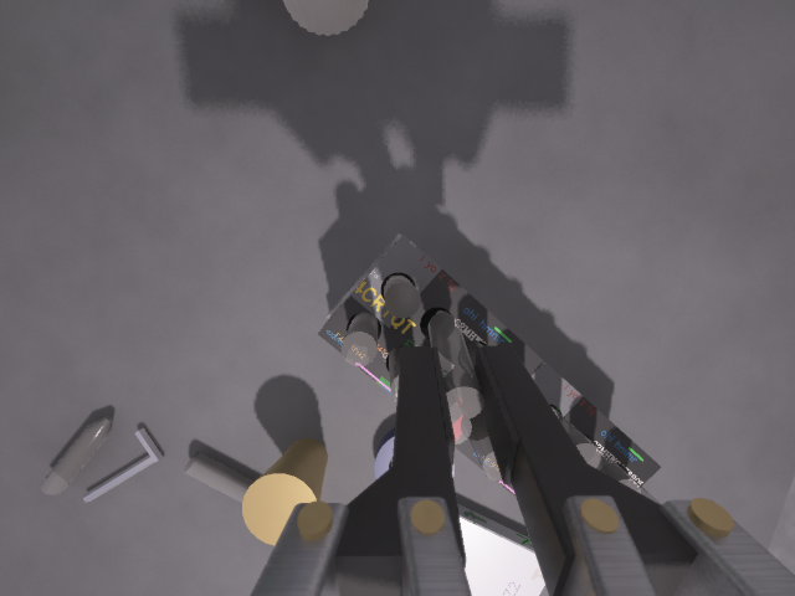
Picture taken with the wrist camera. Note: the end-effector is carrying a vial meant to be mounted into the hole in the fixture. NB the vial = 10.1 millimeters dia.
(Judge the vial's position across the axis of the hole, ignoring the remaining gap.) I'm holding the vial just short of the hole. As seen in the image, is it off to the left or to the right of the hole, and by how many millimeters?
To the right, 0.8 mm
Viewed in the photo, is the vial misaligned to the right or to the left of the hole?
Right
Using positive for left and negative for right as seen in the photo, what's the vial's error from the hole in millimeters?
-0.8 mm
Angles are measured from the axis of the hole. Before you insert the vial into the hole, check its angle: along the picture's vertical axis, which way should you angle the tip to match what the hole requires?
Down
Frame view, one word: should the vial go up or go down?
down
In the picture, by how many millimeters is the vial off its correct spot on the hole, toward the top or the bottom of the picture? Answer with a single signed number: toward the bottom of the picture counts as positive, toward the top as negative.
-3.9 mm
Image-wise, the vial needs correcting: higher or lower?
Lower
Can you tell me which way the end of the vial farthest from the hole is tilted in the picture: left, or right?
Left
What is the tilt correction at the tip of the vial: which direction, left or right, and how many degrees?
Left, 2°
